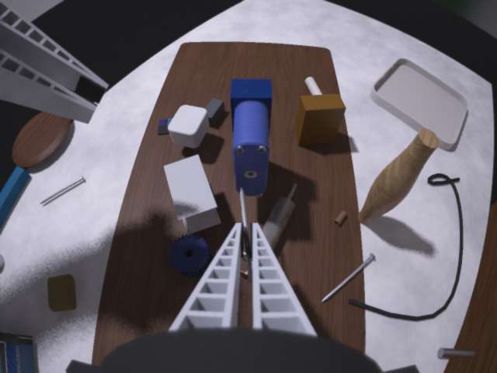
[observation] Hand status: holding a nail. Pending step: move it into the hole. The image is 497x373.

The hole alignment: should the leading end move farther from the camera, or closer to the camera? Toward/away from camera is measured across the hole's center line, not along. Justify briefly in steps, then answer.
Leading end at (241, 188), hole at (250, 174)
Gap along the axis ≈ 13.9 mm
Pushed straight in, it lands at (241, 171)
Its miss has a component of 3.2 px closer to the camera
Scale that way ≈ 0.7 px/mm
Offset = 3.2 / 0.7 = 4.6 mm
So: farther
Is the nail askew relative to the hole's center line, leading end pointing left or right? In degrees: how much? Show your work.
Leading end at (241, 188)
50 mm back along its center line: (248, 253)
If it were straight, that would be at (240, 255)
The difference has a component of 8.2 px right
At about 1.56 px/mm, that's 8.2 / 1.56 = 5.3 mm
Its tail end leans asin(5.3 / 50) = 6° that way, so its leading end points left
So: left, 6°
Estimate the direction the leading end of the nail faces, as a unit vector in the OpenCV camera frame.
[-0.11, -0.84, 0.54]
